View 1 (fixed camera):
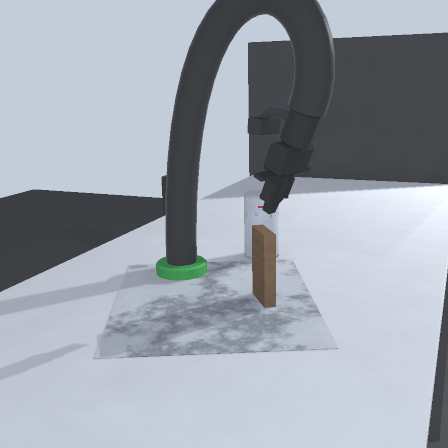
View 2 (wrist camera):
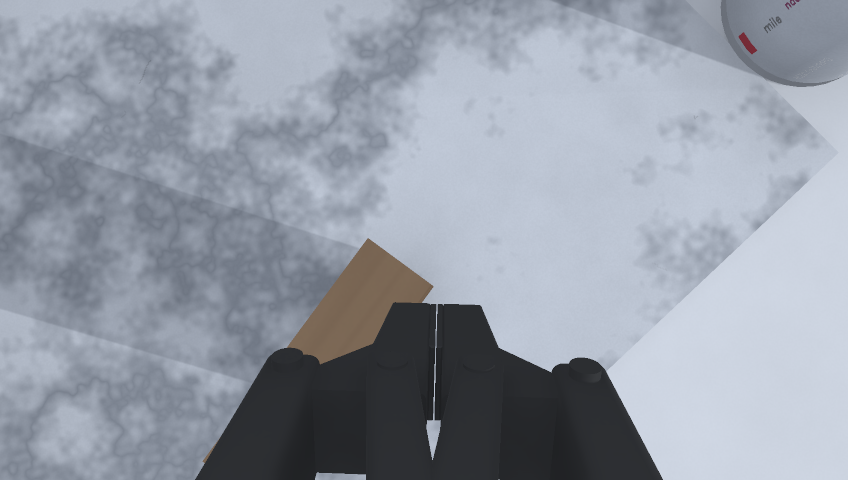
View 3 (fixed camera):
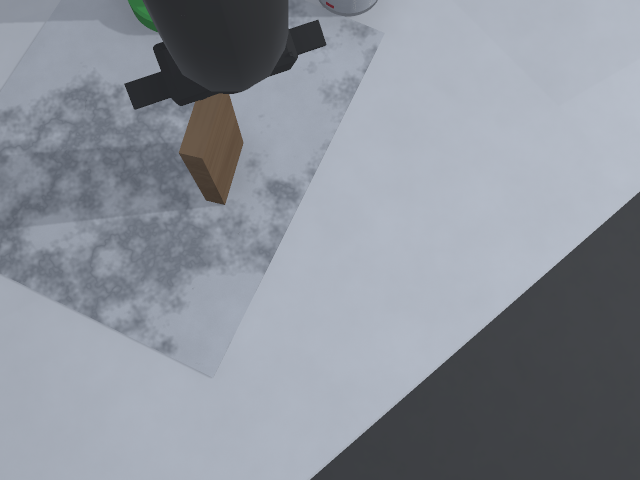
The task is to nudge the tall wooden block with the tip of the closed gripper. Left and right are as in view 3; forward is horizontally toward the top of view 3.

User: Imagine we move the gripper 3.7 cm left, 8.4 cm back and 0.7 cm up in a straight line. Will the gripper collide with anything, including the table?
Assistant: No
